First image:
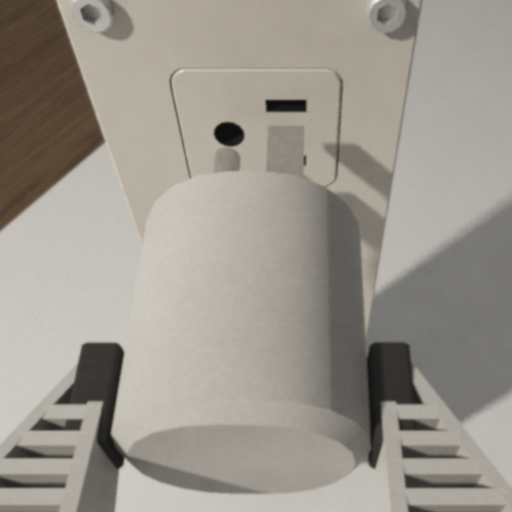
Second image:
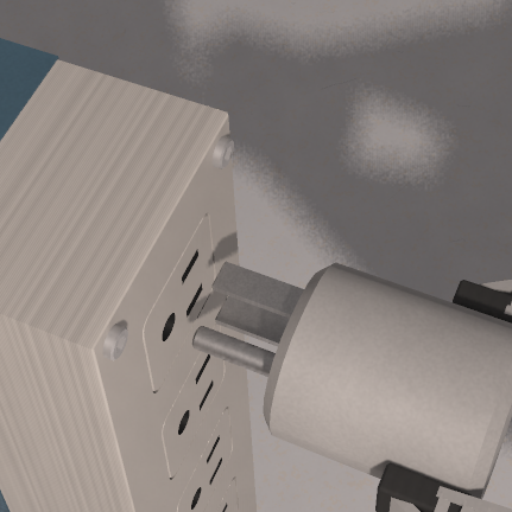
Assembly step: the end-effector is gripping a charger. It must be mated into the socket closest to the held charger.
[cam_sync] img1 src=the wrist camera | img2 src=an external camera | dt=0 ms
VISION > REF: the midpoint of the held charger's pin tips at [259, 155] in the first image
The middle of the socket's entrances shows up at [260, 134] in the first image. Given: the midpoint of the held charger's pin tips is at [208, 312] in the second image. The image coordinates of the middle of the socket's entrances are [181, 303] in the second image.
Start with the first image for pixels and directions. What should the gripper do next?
It's lined up and straight, so guide it straight in.
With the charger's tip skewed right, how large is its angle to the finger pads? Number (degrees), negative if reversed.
0.2
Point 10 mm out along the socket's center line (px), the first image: [258, 172]
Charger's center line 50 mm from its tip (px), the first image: [246, 397]
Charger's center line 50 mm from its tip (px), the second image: [452, 403]
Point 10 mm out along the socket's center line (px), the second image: [227, 320]
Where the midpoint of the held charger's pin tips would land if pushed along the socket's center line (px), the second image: [181, 302]
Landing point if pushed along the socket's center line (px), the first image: [260, 133]
